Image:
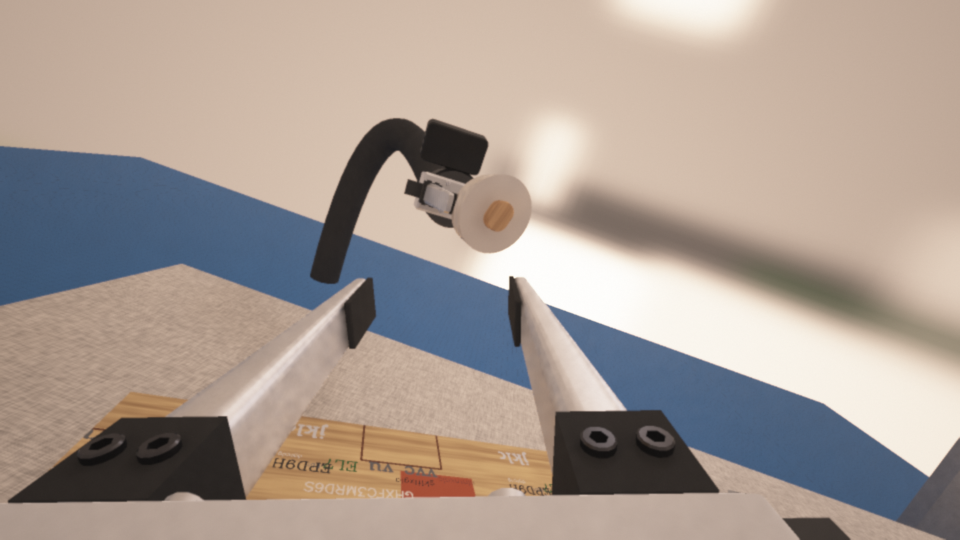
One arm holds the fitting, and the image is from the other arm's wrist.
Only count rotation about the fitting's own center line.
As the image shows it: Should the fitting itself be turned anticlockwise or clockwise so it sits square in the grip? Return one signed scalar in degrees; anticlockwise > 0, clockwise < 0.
18

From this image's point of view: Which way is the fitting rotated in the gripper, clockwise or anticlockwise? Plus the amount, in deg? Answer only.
18° clockwise

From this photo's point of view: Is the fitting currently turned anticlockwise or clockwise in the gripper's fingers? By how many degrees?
18° clockwise

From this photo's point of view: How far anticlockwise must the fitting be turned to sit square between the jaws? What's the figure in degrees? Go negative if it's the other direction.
18
